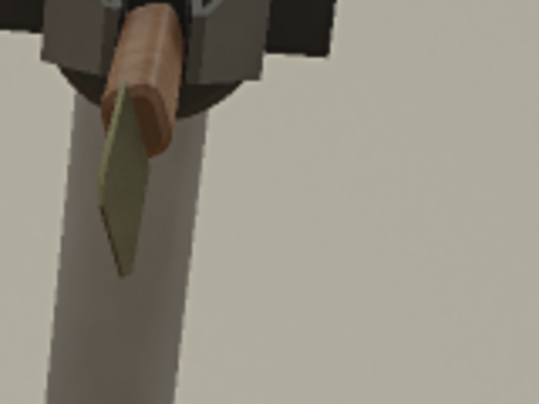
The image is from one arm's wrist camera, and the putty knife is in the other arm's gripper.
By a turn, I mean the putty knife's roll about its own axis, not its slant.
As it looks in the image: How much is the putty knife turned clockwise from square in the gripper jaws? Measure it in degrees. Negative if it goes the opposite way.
-21
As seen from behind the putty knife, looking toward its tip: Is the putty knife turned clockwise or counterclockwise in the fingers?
clockwise
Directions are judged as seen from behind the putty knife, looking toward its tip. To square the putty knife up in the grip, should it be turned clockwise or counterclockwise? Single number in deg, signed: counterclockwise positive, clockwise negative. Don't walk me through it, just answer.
21
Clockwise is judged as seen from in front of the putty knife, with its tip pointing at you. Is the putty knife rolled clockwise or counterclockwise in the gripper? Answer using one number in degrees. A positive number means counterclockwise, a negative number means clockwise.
21
